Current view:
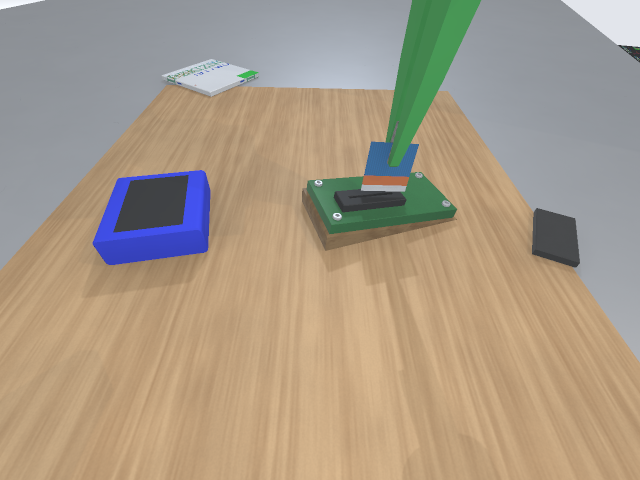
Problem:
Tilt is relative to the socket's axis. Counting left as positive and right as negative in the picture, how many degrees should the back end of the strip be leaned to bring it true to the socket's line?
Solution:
-3°

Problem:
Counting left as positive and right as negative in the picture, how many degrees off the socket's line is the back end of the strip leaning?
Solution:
3°

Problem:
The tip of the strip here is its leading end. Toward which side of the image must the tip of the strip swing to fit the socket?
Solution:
Left

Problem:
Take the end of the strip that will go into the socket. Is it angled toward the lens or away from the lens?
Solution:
Toward the lens

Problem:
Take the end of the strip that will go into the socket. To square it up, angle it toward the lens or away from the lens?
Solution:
Away from the lens

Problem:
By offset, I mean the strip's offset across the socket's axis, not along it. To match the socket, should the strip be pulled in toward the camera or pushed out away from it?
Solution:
Pulled in

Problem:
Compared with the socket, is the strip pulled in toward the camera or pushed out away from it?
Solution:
Pushed out

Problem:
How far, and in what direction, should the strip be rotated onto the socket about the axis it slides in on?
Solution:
11 degrees counterclockwise

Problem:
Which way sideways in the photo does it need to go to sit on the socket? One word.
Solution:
left

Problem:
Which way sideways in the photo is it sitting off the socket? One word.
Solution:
right
